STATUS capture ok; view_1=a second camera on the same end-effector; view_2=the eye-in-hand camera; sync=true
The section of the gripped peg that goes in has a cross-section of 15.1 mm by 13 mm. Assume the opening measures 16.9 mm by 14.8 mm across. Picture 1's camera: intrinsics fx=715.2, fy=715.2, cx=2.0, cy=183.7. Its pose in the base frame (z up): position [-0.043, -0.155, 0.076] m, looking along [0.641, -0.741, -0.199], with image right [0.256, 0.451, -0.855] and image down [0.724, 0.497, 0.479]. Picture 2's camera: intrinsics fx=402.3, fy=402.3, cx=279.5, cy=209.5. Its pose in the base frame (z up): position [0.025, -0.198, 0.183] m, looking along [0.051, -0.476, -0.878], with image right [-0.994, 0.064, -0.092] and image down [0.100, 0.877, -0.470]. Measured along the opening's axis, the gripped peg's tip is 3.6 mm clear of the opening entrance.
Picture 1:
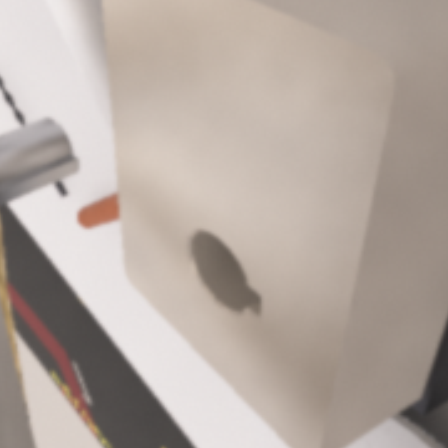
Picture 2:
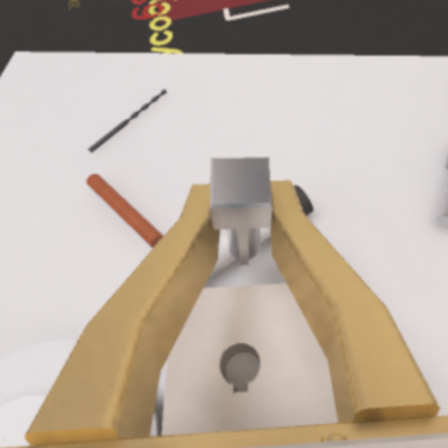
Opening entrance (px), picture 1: (217, 272)
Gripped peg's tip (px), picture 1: (59, 144)
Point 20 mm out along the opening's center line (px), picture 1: (117, 327)
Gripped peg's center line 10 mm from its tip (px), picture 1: (17, 161)
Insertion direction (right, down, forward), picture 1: [0.88, -0.40, 0.27]
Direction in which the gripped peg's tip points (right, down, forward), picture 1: [0.88, -0.37, 0.30]
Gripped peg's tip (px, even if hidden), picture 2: (244, 246)
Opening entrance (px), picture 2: (239, 363)
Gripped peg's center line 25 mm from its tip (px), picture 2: (242, 218)
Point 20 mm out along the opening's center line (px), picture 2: (235, 354)
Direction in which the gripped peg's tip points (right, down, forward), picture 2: [-0.06, 0.47, 0.88]
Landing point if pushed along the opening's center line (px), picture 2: (244, 249)
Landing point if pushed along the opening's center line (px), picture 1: (74, 138)

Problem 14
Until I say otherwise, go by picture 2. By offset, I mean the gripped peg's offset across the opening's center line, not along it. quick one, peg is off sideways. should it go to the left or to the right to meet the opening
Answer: to the left

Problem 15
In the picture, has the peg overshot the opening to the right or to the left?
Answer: It has overshot to the right.

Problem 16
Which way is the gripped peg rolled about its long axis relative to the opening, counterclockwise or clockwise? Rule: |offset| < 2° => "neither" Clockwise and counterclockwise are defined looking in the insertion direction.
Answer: neither

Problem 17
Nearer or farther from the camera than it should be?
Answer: farther

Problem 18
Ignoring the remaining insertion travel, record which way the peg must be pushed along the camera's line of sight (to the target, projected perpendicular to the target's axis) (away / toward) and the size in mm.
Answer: Toward, 43.2 mm

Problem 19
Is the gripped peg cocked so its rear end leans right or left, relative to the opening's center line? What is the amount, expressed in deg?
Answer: 2° right

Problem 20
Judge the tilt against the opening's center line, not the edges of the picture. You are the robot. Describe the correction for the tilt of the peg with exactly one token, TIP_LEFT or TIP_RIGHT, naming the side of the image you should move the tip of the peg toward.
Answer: TIP_RIGHT

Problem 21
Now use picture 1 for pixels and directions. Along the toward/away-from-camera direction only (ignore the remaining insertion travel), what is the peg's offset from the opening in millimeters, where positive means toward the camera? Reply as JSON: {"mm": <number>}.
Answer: {"mm": -29.3}

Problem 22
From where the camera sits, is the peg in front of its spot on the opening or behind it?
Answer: behind

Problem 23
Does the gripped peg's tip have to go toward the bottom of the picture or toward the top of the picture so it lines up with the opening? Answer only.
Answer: Down

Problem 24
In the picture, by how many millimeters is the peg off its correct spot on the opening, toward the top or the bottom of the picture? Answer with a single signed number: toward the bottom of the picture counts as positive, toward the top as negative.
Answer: -33.9 mm
